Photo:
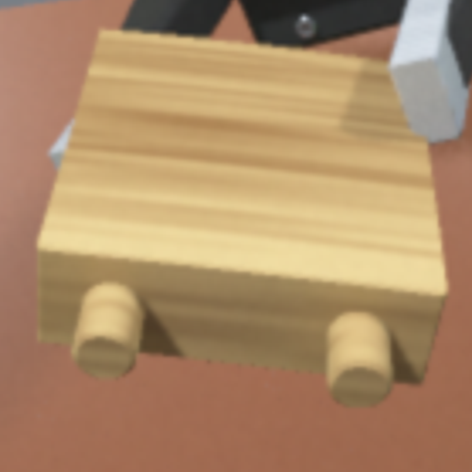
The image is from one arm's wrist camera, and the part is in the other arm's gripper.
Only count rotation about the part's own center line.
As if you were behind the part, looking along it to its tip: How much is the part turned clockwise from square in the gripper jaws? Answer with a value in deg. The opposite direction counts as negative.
-28
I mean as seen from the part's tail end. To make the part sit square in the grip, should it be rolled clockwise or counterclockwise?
Clockwise
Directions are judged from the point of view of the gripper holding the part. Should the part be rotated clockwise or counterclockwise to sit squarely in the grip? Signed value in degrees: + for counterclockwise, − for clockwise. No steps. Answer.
-28
